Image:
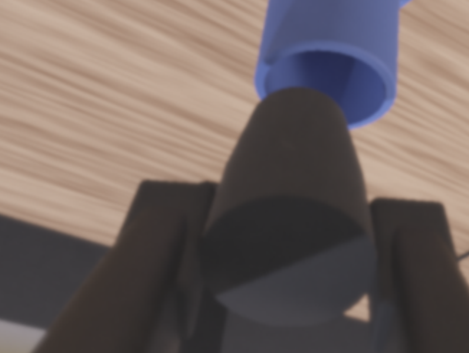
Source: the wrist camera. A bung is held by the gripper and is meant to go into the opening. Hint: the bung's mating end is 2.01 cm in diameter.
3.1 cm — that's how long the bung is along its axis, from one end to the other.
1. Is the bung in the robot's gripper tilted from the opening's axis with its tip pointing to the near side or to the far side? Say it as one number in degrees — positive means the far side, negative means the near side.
24.3

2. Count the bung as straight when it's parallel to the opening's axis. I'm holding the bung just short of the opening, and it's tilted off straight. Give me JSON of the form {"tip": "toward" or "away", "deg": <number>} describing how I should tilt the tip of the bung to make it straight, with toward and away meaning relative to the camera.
{"tip": "toward", "deg": 24.3}

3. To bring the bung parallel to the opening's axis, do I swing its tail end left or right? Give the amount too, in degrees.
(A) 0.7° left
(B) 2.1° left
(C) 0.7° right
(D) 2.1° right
B

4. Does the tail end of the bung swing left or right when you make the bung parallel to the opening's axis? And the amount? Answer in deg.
left, 2.1°

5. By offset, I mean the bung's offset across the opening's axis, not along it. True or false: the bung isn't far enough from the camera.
True
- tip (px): (297, 130)
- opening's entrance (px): (324, 91)
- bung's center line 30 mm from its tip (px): (287, 261)
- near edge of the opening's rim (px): (330, 50)
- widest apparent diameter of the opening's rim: 123 px
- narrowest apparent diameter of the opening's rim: 76 px
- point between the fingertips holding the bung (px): (291, 214)
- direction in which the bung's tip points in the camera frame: [0.02, -0.57, 0.82]
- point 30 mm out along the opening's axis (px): (307, 256)
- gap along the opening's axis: 9.3 mm
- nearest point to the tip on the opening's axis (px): (319, 137)
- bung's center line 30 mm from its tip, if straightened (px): (274, 313)
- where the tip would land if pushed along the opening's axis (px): (303, 85)
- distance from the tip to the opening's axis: 3.8 mm
